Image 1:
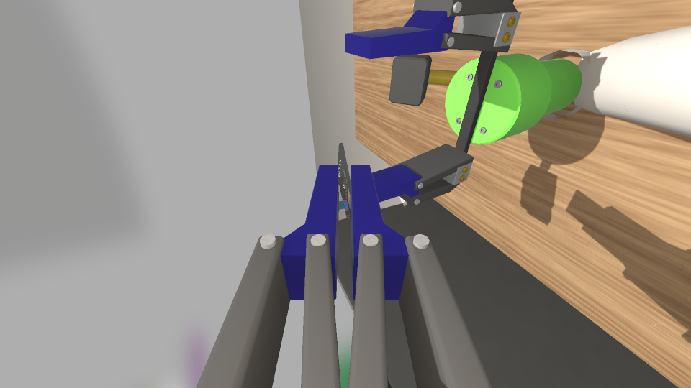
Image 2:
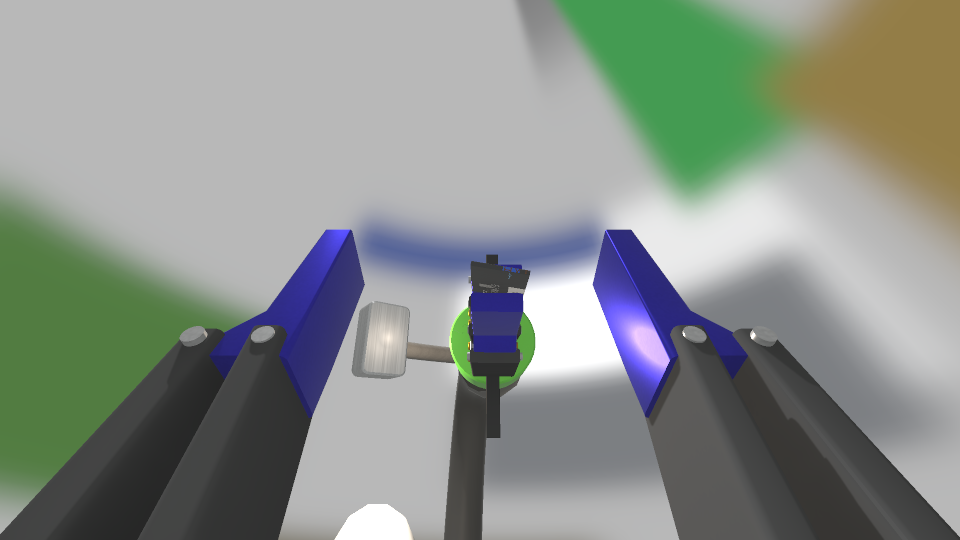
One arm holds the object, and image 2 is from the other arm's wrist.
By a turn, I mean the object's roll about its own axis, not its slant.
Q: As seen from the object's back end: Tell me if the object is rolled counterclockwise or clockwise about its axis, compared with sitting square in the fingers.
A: counterclockwise

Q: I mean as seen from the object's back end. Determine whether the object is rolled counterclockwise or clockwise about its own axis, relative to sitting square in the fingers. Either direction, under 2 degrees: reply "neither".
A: counterclockwise

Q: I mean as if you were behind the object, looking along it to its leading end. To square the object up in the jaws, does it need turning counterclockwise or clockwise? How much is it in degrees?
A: 10 degrees clockwise

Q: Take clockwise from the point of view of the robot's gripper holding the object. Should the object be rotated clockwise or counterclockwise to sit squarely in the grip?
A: clockwise
